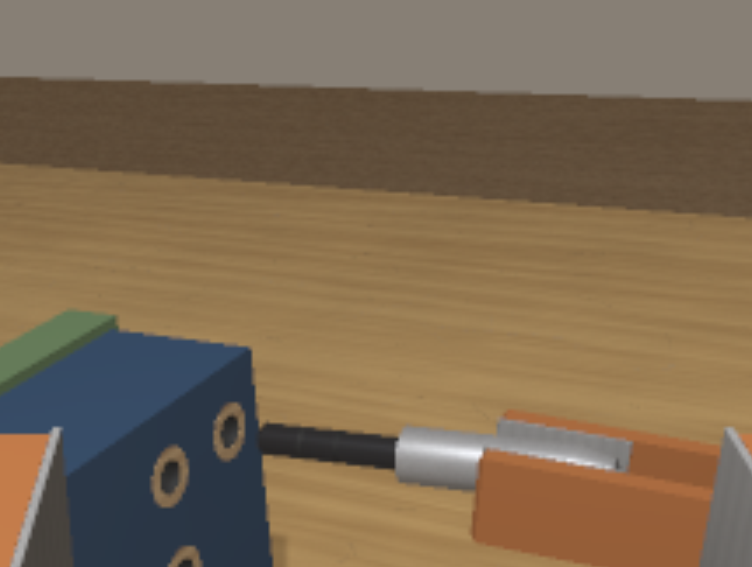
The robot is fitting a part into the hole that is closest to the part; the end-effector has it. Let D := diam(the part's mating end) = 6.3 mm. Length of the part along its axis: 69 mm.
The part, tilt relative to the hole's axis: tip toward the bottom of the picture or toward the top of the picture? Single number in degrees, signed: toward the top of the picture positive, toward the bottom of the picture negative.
-2.5

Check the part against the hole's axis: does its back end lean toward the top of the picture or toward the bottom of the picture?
up

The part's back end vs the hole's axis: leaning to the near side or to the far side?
far side
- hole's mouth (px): (229, 431)
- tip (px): (261, 438)
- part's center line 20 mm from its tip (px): (355, 448)
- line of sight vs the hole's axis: 59.0°
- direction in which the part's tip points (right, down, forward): [-0.90, -0.14, 0.41]
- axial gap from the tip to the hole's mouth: 8.5 mm
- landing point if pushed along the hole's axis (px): (224, 432)
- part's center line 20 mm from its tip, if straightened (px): (351, 453)
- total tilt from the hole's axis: 4.9°
